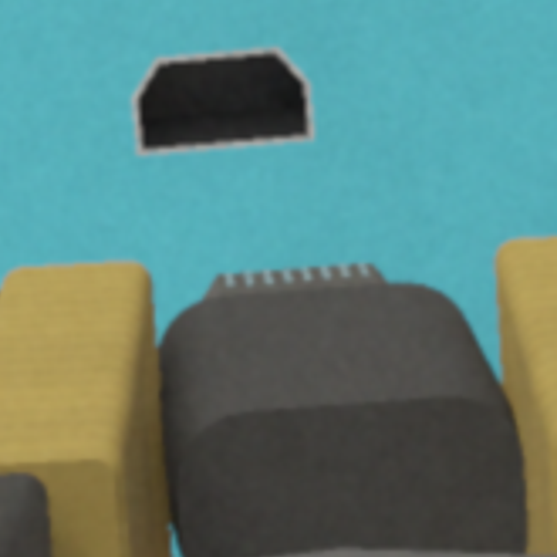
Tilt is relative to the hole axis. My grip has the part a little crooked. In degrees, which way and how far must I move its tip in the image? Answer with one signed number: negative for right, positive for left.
-3°

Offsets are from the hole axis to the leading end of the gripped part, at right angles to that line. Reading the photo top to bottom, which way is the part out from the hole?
Toward the bottom

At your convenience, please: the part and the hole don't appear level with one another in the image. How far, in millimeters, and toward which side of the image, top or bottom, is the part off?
Toward the bottom, 1.2 mm

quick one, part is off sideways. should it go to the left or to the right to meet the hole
to the left

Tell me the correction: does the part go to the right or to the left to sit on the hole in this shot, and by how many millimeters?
To the left, 5.2 millimeters
